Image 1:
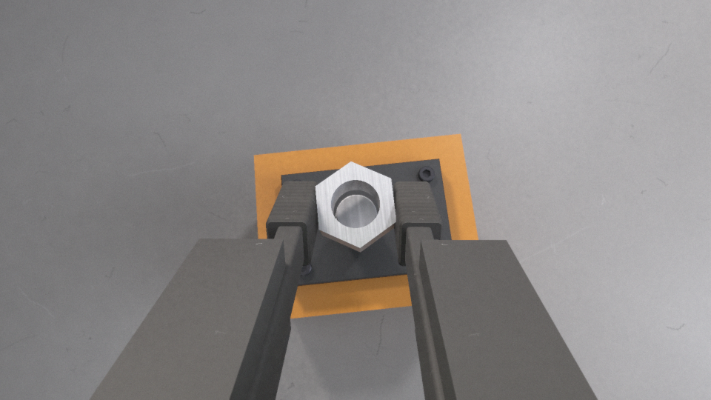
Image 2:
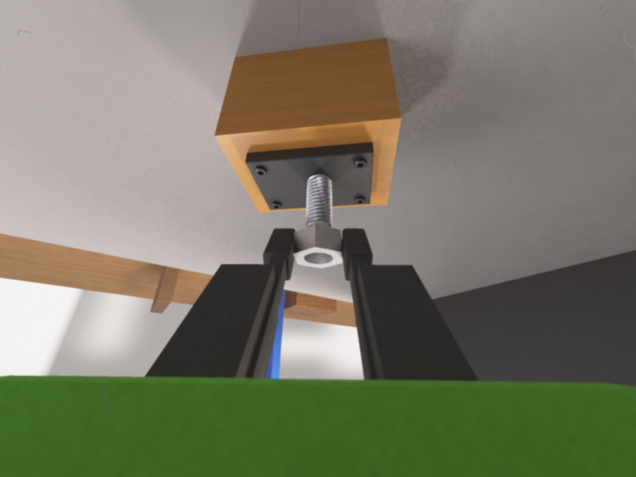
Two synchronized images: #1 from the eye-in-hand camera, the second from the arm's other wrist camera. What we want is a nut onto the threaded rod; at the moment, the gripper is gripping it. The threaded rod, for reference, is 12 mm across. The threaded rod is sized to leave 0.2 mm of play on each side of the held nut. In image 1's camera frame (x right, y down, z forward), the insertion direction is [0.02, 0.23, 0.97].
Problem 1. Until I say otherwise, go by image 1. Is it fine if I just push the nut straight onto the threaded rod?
Yes. It's lined up and straight, so push it straight on.
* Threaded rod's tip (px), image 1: [356, 214]
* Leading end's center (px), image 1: [356, 211]
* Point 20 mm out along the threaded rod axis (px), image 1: [355, 198]
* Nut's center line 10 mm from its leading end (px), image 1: [355, 203]
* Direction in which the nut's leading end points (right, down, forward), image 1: [0.02, 0.23, 0.97]
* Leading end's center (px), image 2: [318, 236]
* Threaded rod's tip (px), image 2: [318, 229]
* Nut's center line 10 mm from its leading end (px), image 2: [318, 258]
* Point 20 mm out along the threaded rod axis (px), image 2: [318, 272]
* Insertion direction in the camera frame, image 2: [0.01, -0.89, 0.46]
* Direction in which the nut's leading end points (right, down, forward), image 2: [0.01, -0.89, 0.46]
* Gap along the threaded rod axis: 3.8 mm
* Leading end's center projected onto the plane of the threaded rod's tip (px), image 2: [318, 229]
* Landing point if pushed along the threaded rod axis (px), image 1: [356, 214]
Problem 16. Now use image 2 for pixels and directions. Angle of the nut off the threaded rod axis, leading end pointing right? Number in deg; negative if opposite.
0
